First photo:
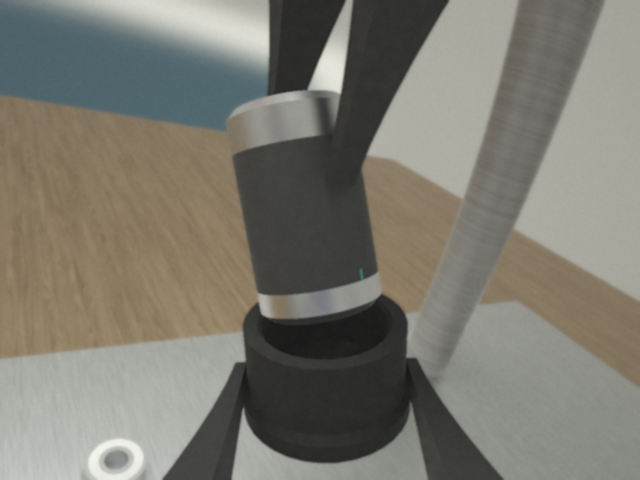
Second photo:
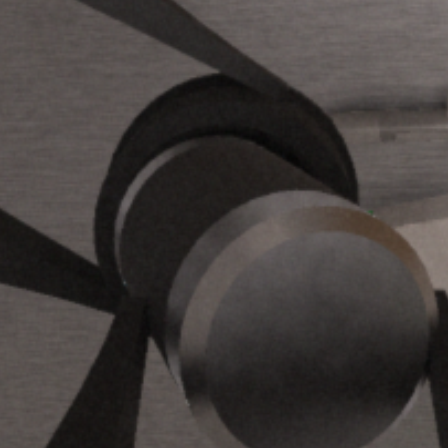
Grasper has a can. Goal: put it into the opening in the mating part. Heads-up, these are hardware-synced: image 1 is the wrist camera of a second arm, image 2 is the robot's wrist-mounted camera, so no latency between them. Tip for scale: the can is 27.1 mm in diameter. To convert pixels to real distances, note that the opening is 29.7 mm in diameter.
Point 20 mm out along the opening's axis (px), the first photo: [323, 238]
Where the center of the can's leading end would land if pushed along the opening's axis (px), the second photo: [212, 222]
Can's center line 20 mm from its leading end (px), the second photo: [249, 272]
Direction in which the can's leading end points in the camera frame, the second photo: [-0.31, -0.10, 0.94]
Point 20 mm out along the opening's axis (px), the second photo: [218, 278]

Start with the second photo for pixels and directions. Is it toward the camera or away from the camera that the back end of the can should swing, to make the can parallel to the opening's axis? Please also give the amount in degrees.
4° away

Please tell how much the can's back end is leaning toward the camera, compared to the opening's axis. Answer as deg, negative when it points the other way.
4
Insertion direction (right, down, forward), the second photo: [-0.01, -0.11, 0.99]
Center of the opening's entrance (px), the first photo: [325, 319]
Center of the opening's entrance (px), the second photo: [226, 233]

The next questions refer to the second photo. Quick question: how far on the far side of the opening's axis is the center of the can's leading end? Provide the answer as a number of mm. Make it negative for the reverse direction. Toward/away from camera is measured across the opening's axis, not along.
-1

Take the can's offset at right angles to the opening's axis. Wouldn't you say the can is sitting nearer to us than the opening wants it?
Yes
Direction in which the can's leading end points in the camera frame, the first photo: [0.17, 0.98, 0.09]
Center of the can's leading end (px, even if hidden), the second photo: [210, 230]
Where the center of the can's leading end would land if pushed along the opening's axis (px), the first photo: [322, 324]

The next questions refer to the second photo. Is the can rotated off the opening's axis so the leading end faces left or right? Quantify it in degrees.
17° left

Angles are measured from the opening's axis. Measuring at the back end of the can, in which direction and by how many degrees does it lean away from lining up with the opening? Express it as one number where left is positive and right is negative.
-17°
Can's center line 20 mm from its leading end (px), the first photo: [307, 220]
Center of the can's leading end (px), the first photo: [322, 308]

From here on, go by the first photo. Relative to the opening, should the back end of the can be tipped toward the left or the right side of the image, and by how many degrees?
Toward the right side, 8 degrees

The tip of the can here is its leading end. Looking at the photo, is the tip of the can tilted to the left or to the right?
To the right.

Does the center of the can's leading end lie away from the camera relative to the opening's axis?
No

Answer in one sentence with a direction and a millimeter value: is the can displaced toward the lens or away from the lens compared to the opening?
It is displaced 3 mm toward the lens.
